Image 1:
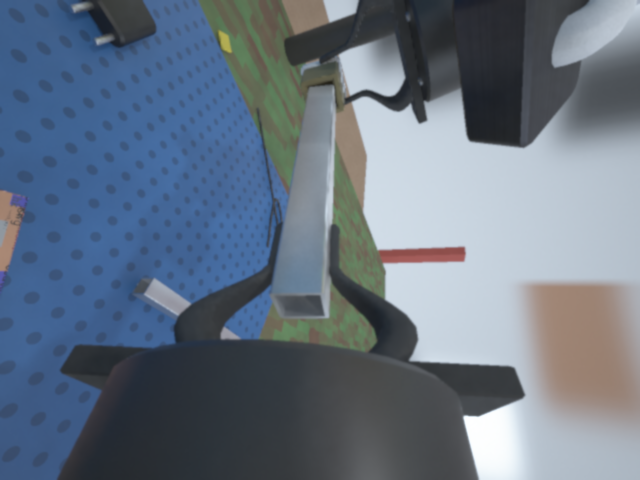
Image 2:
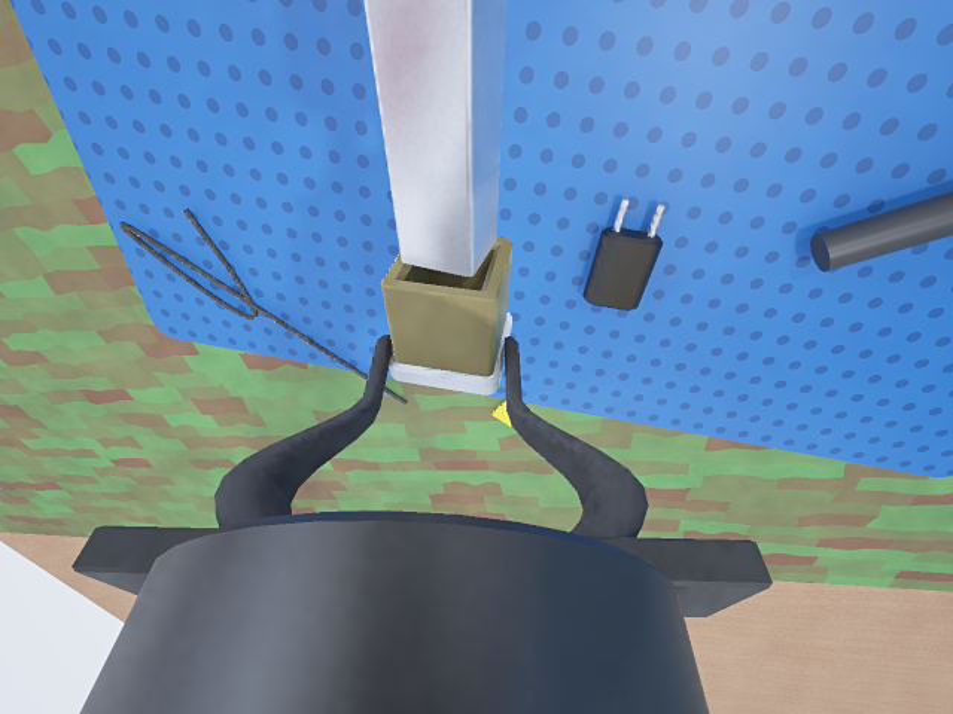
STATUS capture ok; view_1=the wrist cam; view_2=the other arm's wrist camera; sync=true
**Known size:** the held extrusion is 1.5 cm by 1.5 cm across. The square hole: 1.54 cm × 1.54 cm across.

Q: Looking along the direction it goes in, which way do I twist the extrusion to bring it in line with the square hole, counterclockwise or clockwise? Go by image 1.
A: Twist it 9° counterclockwise.
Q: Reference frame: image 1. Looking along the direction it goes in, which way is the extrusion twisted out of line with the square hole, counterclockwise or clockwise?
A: It's twisted 9° clockwise out of line.
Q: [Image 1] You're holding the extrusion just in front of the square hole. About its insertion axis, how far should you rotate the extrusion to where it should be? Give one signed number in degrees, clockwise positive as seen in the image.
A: -9°
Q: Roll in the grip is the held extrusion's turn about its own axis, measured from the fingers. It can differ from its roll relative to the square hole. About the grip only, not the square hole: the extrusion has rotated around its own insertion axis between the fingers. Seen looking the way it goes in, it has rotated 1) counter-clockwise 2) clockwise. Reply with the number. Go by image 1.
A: 1
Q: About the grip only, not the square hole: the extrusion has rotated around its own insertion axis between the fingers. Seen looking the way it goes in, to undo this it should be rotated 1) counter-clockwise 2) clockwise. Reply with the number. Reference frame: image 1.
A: 2
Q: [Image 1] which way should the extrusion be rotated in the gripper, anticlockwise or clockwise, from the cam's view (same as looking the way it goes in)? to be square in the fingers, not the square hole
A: clockwise
